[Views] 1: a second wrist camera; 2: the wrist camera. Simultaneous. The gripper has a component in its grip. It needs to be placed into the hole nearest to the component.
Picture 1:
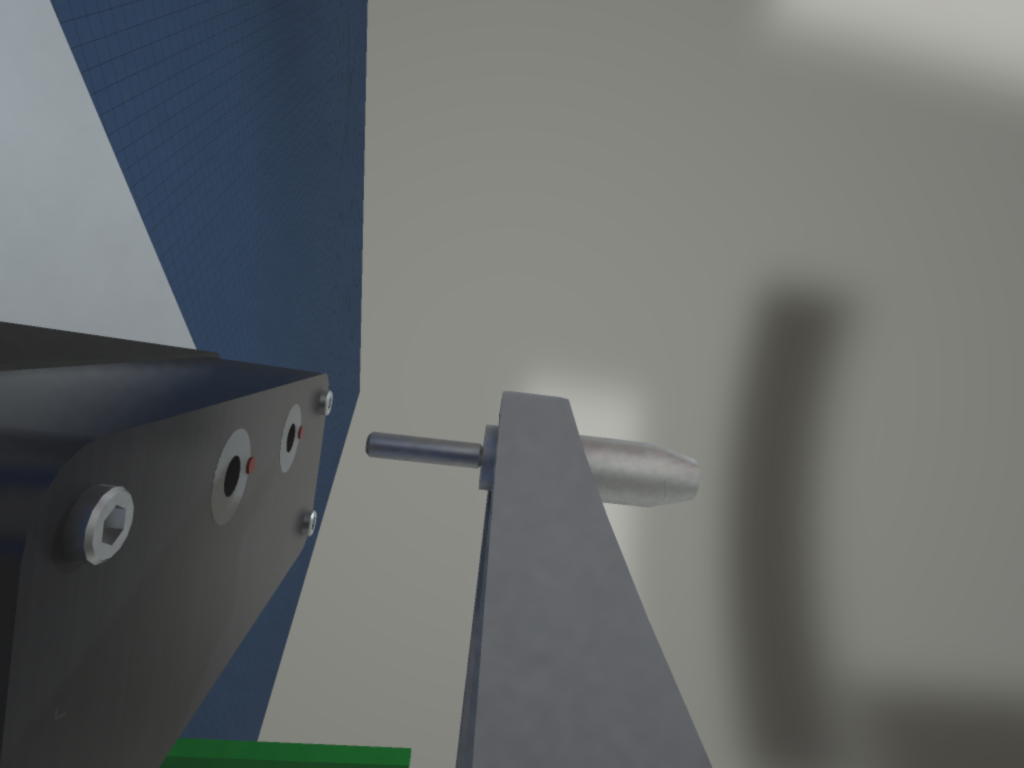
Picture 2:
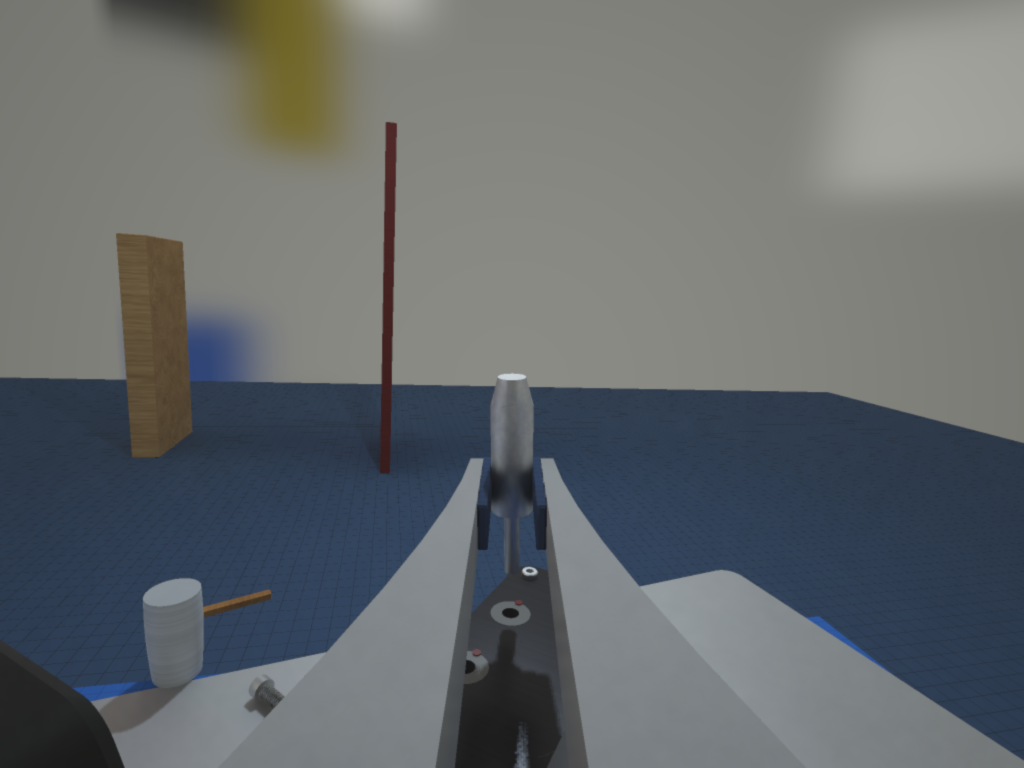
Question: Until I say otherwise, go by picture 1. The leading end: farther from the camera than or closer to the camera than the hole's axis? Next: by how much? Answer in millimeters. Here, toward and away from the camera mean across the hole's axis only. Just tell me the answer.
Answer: 0 mm
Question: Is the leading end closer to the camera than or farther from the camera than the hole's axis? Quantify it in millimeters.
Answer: 0 mm
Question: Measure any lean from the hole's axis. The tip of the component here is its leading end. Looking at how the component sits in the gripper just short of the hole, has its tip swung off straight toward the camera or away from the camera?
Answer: Its tip has swung 5° away from the camera.
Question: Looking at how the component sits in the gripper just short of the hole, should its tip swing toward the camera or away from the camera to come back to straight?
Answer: Its tip should swing 5° toward the camera.
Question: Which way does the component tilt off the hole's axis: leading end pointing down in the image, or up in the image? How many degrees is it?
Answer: Down, 1°
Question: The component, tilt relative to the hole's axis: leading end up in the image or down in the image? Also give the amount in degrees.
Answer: Down, 1°
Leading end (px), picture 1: (367, 443)
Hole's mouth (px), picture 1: (290, 437)
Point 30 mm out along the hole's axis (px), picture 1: (485, 462)
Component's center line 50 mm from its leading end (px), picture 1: (678, 478)
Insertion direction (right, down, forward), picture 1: [-0.98, -0.14, -0.14]
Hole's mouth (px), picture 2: (510, 613)
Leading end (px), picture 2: (512, 572)
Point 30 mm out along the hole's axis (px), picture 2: (517, 505)
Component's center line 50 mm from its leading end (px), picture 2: (512, 385)
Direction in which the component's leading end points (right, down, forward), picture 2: [0.00, 0.97, 0.24]
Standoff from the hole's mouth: 11 mm
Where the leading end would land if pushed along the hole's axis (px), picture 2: (509, 611)
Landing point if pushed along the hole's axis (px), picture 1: (291, 434)
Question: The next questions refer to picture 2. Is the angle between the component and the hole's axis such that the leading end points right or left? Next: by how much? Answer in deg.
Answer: Right, 3°
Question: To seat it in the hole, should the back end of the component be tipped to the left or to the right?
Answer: right
